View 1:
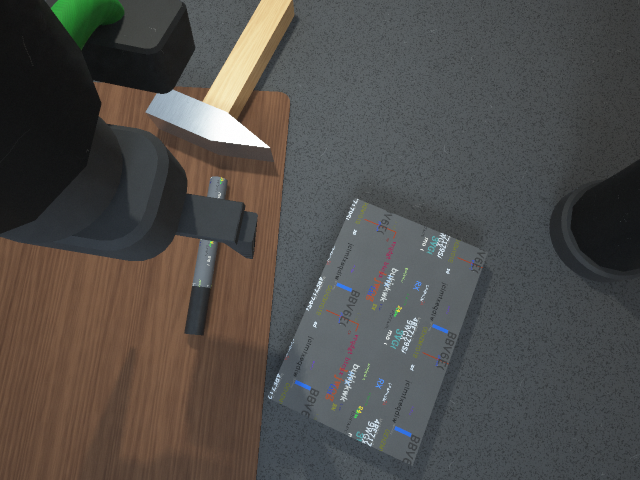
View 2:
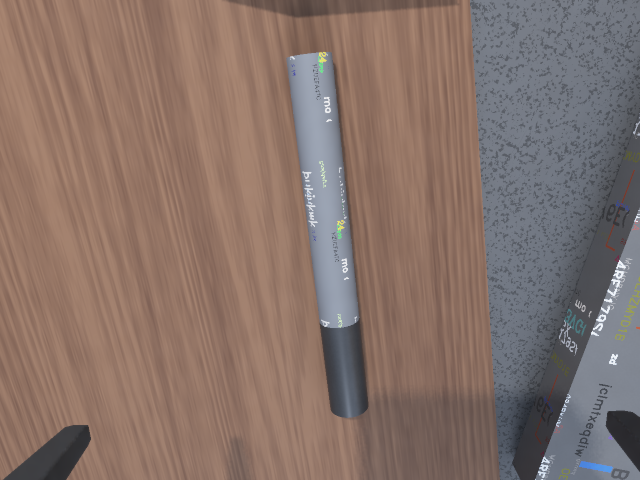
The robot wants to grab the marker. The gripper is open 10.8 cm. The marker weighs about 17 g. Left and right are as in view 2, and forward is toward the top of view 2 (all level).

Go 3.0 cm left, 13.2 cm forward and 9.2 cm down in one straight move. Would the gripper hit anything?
Yes.
